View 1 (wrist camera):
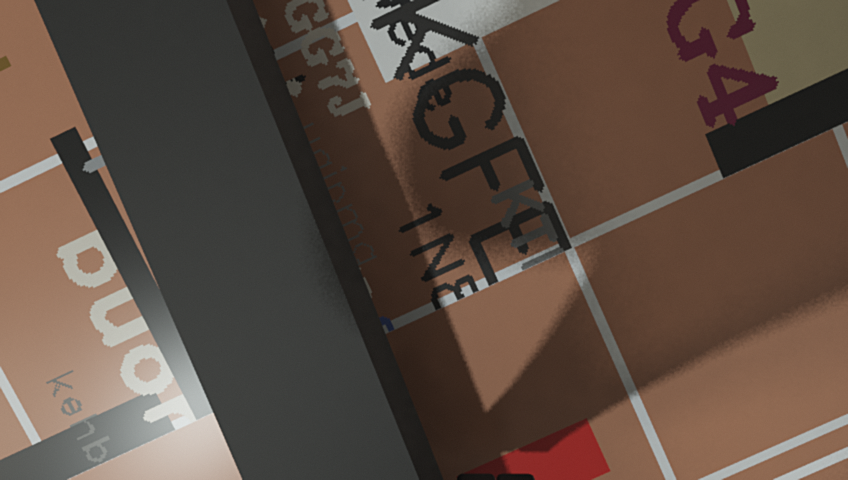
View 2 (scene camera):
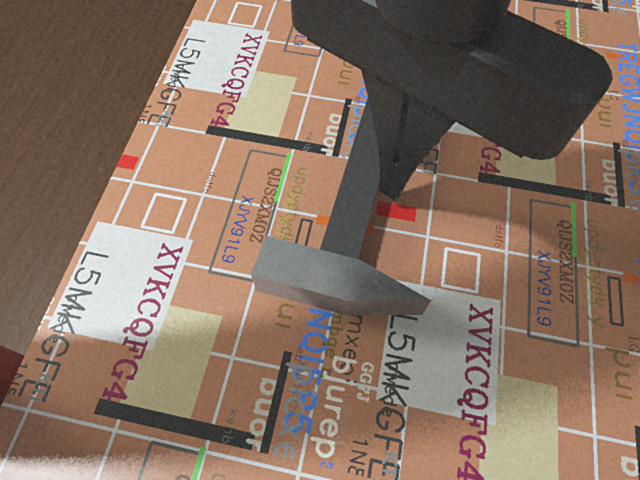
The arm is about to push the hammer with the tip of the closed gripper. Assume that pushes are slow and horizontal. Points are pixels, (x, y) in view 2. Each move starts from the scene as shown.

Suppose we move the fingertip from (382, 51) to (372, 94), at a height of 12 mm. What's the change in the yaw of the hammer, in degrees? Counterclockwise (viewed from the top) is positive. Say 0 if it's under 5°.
0

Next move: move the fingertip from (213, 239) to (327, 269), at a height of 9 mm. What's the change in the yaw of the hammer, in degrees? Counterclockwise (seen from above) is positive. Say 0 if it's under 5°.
0

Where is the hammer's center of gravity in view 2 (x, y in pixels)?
(330, 267)
